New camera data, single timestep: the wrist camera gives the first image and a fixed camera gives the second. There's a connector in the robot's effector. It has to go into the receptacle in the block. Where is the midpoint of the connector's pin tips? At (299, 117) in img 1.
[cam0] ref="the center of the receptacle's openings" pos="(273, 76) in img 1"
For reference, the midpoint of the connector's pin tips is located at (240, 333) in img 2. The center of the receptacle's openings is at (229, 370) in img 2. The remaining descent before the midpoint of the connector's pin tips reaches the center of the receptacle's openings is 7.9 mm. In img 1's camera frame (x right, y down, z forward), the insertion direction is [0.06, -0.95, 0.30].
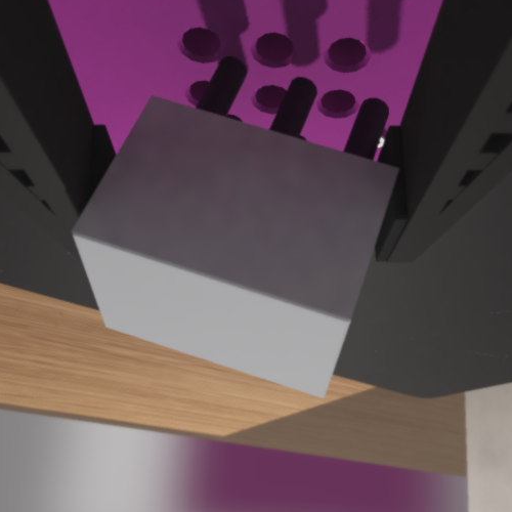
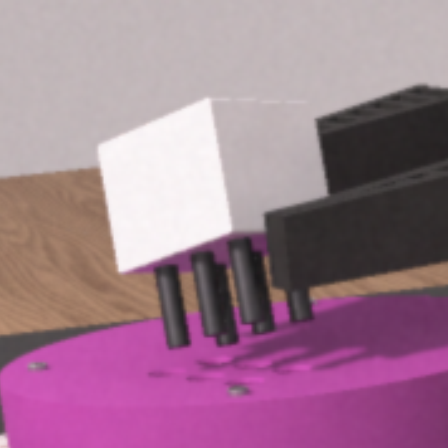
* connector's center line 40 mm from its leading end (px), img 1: (217, 309)
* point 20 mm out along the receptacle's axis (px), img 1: (266, 177)
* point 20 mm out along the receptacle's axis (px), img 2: (217, 272)
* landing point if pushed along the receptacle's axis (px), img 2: (245, 372)
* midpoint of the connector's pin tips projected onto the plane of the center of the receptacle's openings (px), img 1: (301, 79)

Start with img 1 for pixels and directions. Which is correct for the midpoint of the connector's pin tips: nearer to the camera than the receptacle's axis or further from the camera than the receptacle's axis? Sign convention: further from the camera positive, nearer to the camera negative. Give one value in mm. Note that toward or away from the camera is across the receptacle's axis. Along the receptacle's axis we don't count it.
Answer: +0.1

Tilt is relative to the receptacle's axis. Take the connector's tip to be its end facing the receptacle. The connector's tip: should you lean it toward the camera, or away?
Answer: toward

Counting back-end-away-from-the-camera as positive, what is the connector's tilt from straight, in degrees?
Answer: -9 degrees

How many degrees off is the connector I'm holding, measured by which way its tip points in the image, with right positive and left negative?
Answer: 15°

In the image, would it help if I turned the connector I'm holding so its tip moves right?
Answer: No

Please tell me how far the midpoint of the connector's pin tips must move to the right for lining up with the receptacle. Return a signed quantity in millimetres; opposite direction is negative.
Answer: -5.0

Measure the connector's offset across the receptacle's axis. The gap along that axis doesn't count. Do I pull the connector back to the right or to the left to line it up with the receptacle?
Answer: left

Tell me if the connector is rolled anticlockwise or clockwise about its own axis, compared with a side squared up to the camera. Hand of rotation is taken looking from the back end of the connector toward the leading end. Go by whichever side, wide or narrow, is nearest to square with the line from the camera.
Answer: anticlockwise
